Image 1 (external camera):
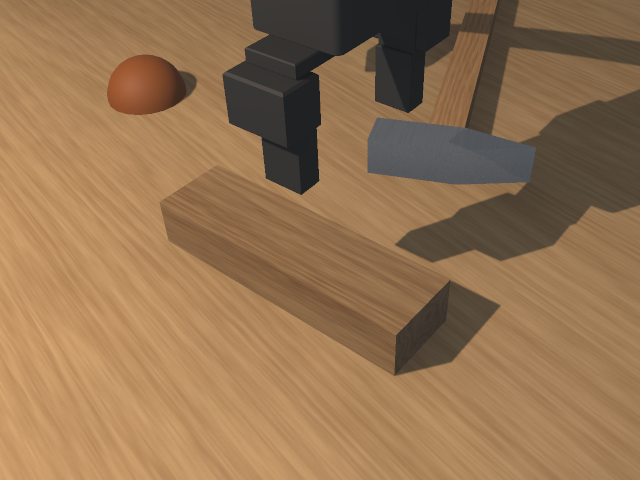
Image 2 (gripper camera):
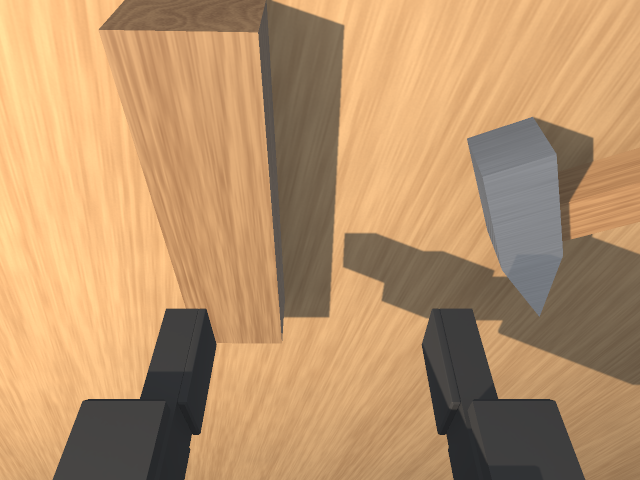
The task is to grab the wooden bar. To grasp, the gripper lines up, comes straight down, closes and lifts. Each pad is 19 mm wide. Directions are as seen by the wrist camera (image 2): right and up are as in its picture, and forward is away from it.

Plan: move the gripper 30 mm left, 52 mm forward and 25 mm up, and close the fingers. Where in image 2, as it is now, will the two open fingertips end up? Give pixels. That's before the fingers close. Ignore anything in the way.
(169, 242) and (324, 242)

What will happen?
It's held firmly, and lifts cleanly.

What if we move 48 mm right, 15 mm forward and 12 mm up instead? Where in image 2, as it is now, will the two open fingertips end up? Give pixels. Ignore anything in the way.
(367, 280) and (560, 280)

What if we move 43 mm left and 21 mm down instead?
(68, 397) and (282, 397)

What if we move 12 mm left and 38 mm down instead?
(171, 453) and (385, 453)
